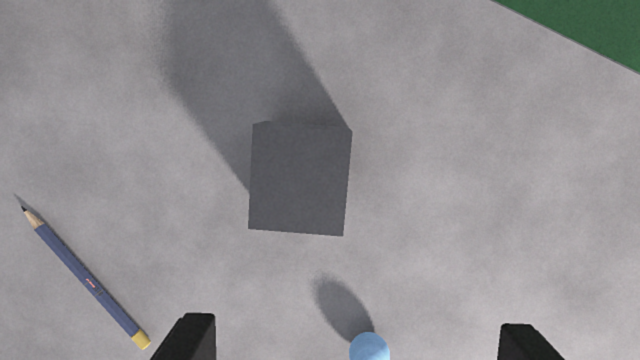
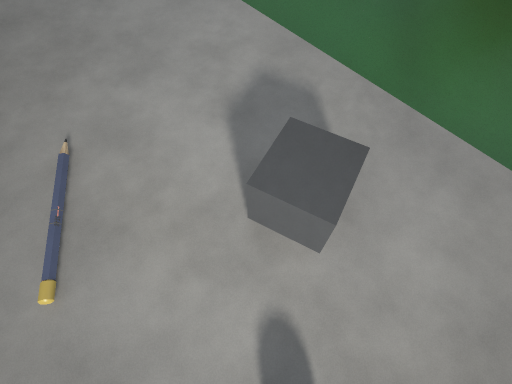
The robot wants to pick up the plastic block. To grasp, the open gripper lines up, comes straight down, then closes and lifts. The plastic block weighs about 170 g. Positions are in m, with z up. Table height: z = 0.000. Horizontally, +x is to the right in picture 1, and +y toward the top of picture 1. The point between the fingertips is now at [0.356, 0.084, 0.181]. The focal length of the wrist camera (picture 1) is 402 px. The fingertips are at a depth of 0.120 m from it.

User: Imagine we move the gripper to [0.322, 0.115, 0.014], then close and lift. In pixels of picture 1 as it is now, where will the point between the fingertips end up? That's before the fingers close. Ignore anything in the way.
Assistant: [292, 167]

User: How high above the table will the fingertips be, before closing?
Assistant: 0.014 m

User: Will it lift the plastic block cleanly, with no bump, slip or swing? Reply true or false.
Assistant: true

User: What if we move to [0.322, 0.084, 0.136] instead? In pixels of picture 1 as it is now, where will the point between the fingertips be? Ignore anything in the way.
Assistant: [265, 286]

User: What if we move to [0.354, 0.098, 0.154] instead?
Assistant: [345, 274]

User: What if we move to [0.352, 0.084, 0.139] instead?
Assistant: [339, 290]

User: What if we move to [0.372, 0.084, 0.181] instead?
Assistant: [410, 354]

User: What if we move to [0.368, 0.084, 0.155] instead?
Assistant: [384, 311]

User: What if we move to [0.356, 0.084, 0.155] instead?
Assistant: [350, 309]

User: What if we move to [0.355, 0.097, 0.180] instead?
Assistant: [353, 311]
